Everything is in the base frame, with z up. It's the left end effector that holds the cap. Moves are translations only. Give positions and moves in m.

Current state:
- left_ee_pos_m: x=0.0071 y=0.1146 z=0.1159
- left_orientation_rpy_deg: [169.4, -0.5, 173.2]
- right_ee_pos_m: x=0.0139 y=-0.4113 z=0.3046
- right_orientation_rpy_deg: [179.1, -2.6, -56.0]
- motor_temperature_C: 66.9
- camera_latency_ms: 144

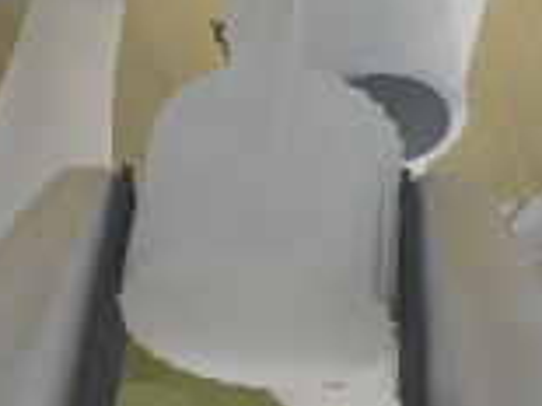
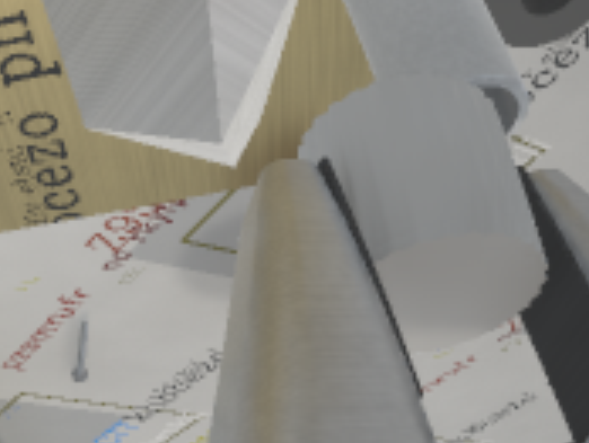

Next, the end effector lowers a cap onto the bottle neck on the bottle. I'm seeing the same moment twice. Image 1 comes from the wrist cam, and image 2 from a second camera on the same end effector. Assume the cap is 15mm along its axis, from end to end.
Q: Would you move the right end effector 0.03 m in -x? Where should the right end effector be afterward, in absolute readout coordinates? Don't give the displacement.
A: x=-0.0161 y=-0.4113 z=0.3046
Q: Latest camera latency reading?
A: 144 ms
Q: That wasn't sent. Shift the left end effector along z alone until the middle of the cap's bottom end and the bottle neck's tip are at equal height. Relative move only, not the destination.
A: x=0.0000 y=0.0000 z=-0.0020
